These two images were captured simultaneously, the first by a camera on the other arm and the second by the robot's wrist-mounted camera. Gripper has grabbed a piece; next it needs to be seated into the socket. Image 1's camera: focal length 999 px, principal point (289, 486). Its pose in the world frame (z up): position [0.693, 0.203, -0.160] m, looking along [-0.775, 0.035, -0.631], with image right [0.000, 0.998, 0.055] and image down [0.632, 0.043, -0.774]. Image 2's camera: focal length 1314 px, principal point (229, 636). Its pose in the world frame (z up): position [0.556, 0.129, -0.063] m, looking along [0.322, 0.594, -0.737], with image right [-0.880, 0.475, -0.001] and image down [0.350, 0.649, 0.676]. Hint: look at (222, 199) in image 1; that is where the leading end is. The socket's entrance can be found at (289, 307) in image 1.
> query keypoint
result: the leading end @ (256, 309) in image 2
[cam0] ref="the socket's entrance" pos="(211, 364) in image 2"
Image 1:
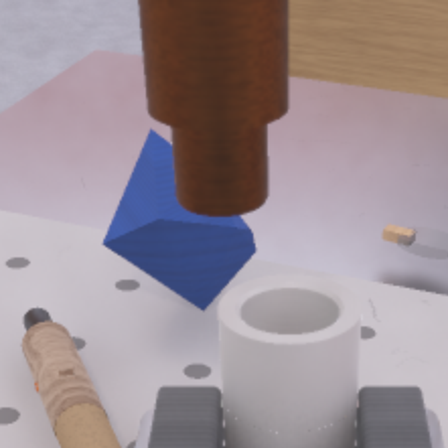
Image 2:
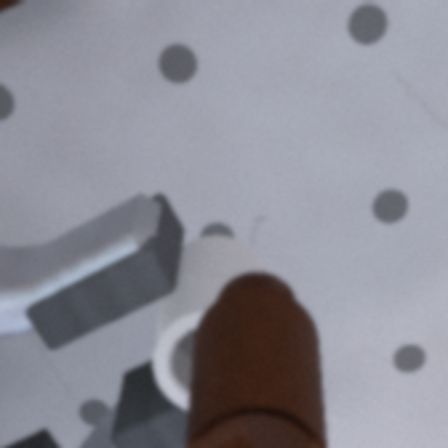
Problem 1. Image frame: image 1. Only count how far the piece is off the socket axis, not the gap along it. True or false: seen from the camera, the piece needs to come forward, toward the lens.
True
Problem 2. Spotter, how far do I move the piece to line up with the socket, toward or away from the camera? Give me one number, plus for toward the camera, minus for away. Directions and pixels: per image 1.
+10.6 mm
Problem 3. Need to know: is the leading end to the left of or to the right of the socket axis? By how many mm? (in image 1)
left, 6.9 mm
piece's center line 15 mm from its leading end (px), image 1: (216, 52)
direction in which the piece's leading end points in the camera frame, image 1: [0.00, 0.78, 0.62]
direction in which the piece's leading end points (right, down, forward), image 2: [0.02, -0.63, 0.77]
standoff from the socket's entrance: 7.5 mm
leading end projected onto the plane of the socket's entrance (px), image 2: (256, 282)
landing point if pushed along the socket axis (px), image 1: (225, 262)
